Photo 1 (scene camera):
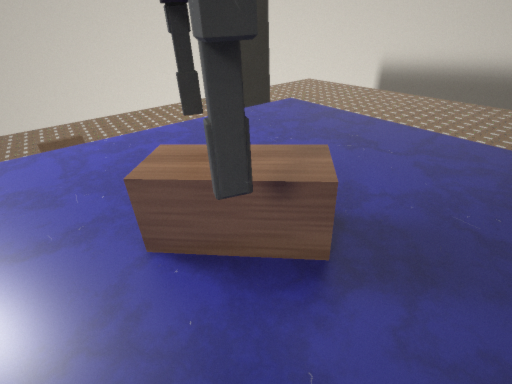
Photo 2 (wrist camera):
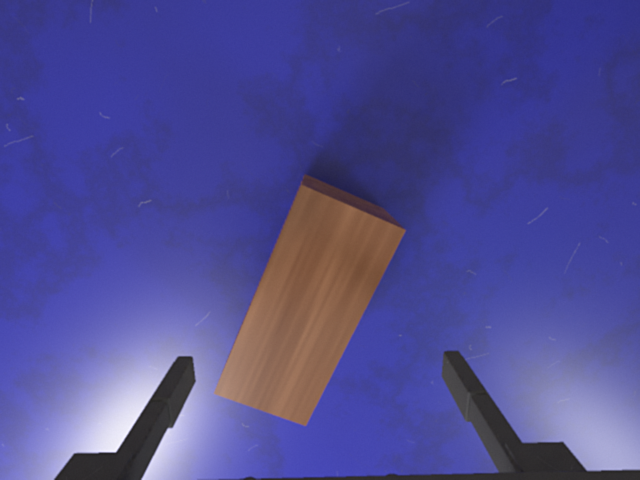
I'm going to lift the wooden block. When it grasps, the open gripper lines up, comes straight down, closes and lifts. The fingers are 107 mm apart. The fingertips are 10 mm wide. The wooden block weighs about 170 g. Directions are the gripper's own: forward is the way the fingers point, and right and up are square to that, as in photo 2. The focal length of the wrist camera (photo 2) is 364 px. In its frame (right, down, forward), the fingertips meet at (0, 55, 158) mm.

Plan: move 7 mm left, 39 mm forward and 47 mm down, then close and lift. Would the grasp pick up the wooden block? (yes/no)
no
